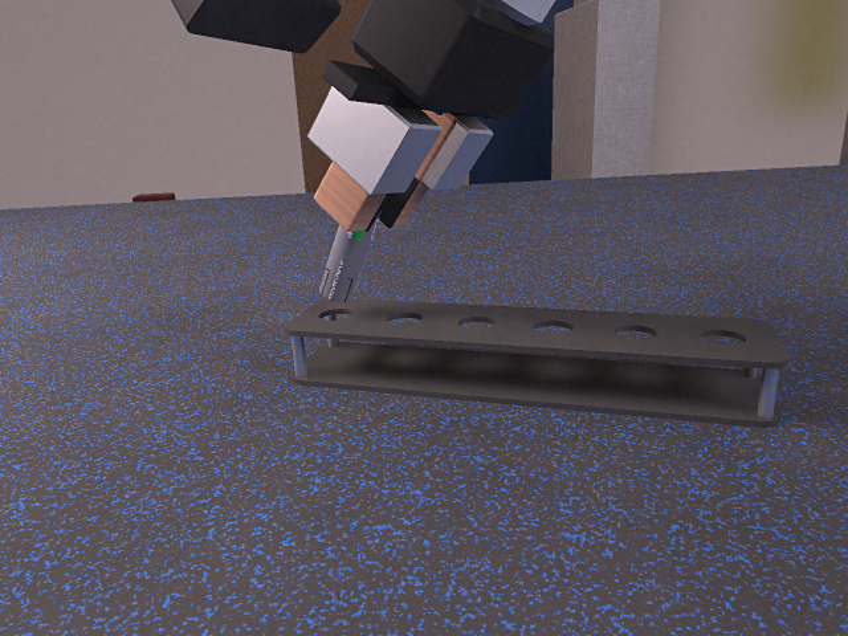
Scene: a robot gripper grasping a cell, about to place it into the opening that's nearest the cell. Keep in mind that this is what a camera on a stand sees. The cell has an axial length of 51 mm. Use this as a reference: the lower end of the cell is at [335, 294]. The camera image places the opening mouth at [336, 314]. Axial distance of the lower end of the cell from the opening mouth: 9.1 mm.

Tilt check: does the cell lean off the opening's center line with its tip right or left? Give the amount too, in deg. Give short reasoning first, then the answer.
Tip at [335, 294]
20 mm back along its center line: [349, 252]
If it were straight, that would be at [331, 248]
The difference has a component of 17.4 px right
At about 2.44 px/mm, that's 17.4 / 2.44 = 7.1 mm
Its back end leans asin(7.1 / 20) = 21° that way, so its tip points left
Final answer: 21 deg left
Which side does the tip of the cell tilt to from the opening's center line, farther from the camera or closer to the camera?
Farther
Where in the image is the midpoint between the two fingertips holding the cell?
[361, 213]
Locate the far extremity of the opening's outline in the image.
[336, 309]
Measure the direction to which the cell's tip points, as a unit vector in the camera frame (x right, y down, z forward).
[-0.34, 0.85, 0.41]
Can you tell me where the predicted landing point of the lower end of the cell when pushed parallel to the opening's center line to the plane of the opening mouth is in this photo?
[336, 314]
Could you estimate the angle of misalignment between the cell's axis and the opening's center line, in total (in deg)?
23
